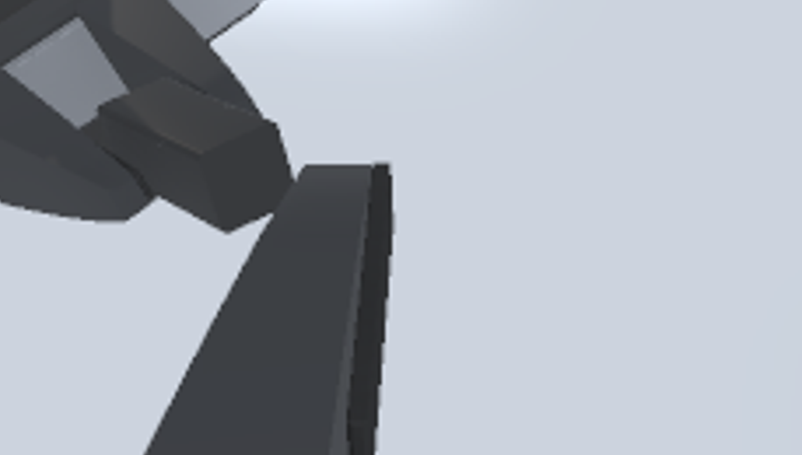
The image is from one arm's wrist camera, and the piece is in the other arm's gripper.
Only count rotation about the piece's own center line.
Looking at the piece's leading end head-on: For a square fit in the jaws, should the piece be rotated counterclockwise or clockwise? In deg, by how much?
Counterclockwise, 14 deg

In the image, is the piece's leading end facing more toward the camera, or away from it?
Toward
